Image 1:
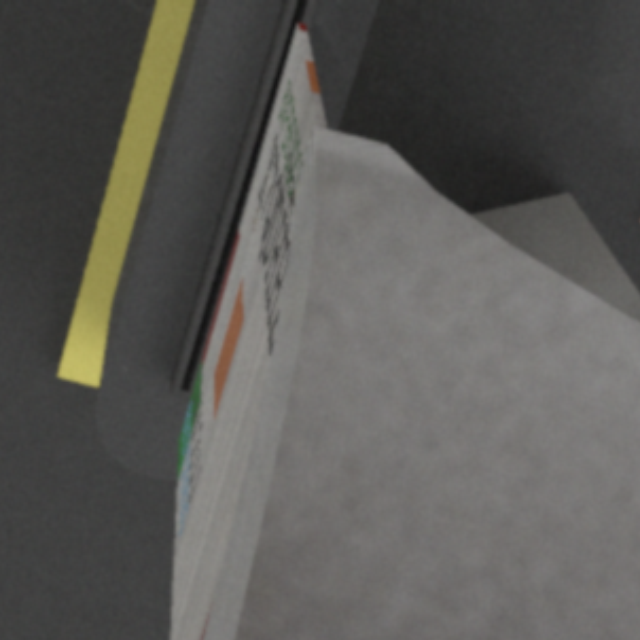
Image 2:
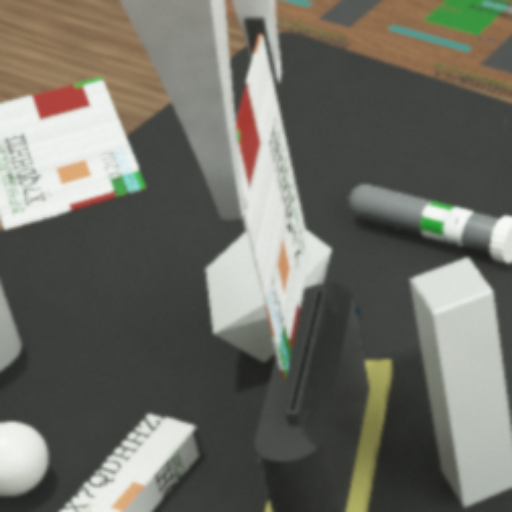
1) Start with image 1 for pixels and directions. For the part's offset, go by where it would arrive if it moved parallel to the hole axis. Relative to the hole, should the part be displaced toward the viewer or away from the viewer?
Toward the viewer
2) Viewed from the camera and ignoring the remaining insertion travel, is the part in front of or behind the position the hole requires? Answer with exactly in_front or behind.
behind
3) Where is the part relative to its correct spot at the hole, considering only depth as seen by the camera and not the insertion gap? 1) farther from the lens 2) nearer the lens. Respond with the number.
1
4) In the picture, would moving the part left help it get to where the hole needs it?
No
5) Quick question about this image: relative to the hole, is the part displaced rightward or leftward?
It's displaced leftward.
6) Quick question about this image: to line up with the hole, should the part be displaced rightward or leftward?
It should be displaced rightward.
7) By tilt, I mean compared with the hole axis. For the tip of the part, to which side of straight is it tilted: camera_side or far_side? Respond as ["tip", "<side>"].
["tip", "camera_side"]
